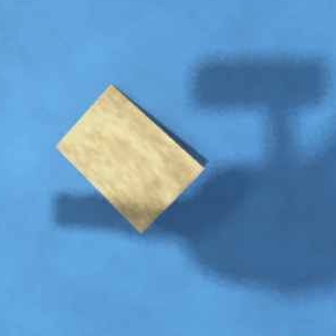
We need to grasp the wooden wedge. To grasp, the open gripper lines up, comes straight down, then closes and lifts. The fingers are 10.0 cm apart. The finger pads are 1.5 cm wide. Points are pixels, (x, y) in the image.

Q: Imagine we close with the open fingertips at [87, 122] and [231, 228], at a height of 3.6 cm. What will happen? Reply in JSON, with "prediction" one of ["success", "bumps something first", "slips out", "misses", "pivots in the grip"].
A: {"prediction": "misses"}
